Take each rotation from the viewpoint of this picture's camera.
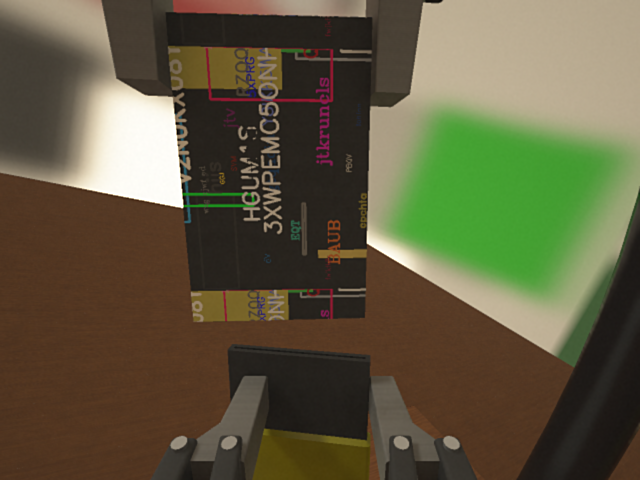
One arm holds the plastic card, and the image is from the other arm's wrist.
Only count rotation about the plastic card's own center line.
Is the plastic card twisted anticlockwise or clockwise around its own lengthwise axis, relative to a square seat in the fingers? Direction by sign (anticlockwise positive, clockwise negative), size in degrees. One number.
-4
